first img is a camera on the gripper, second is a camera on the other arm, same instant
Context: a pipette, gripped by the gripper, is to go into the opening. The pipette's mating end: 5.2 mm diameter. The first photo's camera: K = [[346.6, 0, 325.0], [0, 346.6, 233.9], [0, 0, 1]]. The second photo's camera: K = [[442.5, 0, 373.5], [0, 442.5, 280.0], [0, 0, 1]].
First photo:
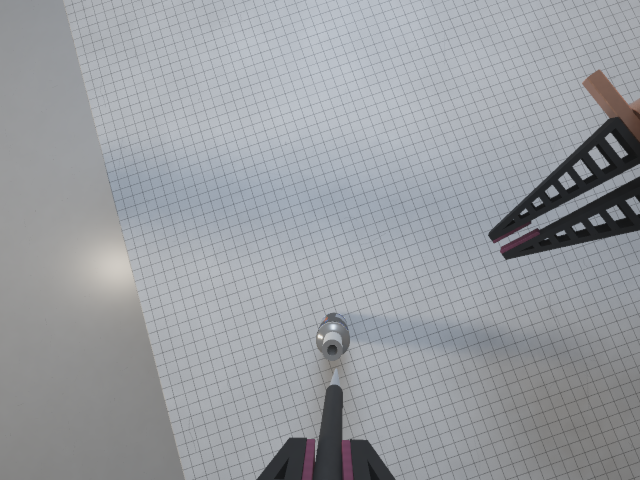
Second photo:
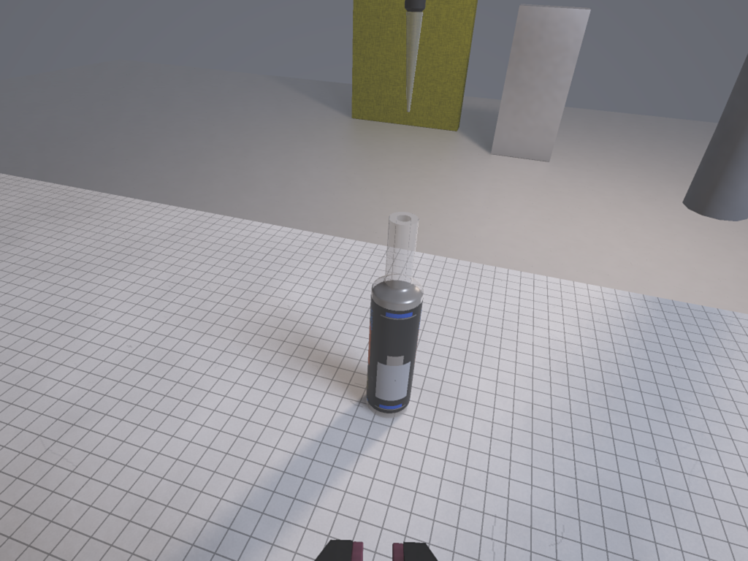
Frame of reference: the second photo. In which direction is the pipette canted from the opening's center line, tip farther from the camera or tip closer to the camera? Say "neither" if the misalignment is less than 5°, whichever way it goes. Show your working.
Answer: If it were straight, the pipette would be seen about 77° from end-on
It's seen about 79° from end-on
Its rear end leans 79 - 77 = 2° farther from the camera, so its tip points closer to the camera
Answer: neither

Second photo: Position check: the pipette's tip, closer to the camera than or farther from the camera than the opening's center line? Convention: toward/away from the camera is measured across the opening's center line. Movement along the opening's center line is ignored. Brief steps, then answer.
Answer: Tip at (408, 111), opening at (403, 218)
Gap along the axis ≈ 42.2 mm
Pushed straight in, it lands at (399, 220)
Its miss has a component of 2.0 px closer to the camera
Scale that way ≈ 1.1 px/mm
Offset = 2.0 / 1.1 = 1.8 mm
Answer: Closer

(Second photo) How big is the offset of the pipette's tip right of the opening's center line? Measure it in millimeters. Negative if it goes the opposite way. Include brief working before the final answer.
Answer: Tip at (408, 111), opening at (403, 218)
Gap along the axis ≈ 42.2 mm
Pushed straight in, it lands at (399, 220)
Its miss has a component of 4.3 px left
Scale that way ≈ 2.46 px/mm
Offset = 4.3 / 2.46 = 1.7 mm
Answer: -1.7
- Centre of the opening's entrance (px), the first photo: (332, 350)
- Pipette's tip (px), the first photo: (336, 369)
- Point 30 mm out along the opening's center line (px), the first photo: (331, 362)
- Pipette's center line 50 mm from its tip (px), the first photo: (332, 414)
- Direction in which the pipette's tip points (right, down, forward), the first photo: [0.05, 0.10, 0.99]
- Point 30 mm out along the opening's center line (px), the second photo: (410, 144)
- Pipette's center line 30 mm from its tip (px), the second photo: (414, 11)
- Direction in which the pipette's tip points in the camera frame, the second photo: [-0.03, 0.85, 0.53]
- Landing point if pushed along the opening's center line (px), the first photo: (336, 351)

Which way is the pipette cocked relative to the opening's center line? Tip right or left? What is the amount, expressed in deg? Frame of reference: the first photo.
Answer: Right, 1°

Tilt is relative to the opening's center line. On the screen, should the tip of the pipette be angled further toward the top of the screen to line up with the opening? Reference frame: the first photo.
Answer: No

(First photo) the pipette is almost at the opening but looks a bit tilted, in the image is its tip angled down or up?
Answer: its tip is angled up.
